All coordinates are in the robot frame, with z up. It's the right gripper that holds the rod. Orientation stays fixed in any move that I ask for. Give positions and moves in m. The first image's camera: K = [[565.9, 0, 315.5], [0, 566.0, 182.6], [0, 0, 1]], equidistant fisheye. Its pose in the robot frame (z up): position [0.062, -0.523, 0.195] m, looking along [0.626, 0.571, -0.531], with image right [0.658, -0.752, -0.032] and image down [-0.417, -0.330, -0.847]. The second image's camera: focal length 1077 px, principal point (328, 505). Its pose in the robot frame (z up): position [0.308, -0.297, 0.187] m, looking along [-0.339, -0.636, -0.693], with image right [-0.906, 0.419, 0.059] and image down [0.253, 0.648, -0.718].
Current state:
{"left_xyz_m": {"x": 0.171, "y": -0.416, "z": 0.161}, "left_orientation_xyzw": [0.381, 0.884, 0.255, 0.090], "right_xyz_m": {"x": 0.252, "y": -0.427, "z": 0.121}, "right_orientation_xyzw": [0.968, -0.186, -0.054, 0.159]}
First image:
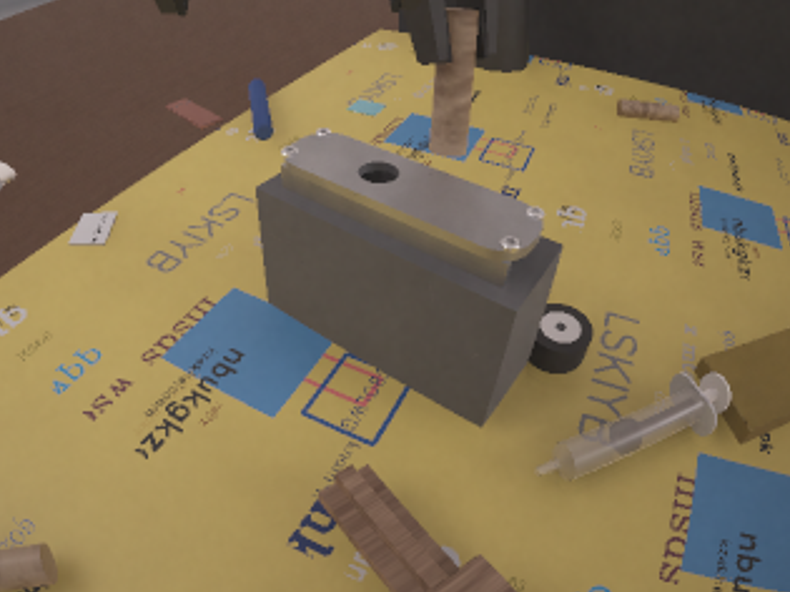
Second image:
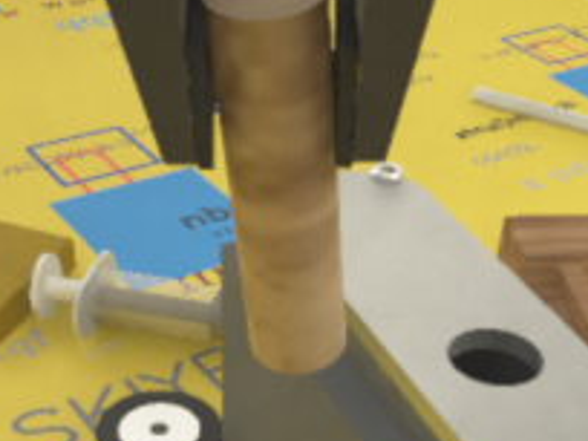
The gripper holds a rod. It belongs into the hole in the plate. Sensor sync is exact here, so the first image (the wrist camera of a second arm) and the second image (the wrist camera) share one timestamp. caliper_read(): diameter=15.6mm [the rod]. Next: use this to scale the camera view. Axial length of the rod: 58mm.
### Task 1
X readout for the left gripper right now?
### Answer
0.171 m

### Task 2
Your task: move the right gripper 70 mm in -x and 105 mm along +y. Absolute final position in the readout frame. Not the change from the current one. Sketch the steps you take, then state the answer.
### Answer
Now at {"x": 0.252, "y": -0.427, "z": 0.121}
Move by {"x": -0.070, "y": 0.105, "z": 0.000}
x: 0.252 - 0.070 = 0.182
y: -0.427 + 0.105 = -0.322
z: 0.121 + 0.000 = 0.121
So: {"x": 0.182, "y": -0.322, "z": 0.121}
